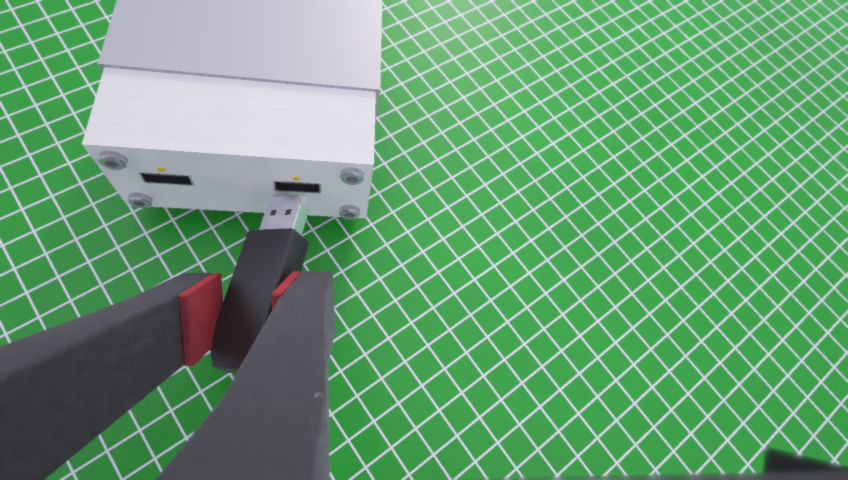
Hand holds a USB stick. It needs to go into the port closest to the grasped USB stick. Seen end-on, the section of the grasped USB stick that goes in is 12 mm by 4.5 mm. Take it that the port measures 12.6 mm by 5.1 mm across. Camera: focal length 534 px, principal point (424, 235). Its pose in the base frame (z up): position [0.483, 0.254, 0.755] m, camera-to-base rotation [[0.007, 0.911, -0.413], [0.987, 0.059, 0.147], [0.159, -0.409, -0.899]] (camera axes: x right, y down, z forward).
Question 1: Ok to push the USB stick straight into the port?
No. Swing the USB stick's tail end 11 deg right, pivoting on its tip. Turn it 31 deg clockwise, as seen from its tail end. Move the USB stick 1.5 mm right and 3.6 mm closer to the camera. Then guide it straight in.
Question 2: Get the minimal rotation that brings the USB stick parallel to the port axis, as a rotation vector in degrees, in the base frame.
[0, 0, 11]
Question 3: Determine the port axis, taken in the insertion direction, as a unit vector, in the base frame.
[-1.00, -0.01, 0.00]
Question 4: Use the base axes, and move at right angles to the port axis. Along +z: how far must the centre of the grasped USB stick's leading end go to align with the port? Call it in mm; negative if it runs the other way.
3.4
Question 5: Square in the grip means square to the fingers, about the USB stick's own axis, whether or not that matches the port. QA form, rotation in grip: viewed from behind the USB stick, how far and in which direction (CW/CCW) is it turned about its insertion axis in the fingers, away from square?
22° CCW
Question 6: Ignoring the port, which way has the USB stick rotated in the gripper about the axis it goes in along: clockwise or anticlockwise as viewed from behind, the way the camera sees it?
anticlockwise
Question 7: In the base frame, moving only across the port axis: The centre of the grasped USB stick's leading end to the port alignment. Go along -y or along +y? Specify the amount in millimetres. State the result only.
+y, 1.9 mm
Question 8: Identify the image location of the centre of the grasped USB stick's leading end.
(290, 199)
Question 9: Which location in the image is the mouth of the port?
(297, 187)
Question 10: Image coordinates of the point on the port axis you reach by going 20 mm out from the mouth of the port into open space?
(291, 250)
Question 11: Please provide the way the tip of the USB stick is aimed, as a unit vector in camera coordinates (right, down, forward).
[0.16, -0.88, 0.44]
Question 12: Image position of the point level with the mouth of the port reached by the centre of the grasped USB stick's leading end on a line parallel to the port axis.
(291, 192)
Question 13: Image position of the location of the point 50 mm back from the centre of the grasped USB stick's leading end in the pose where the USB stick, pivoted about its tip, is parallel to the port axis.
(273, 372)
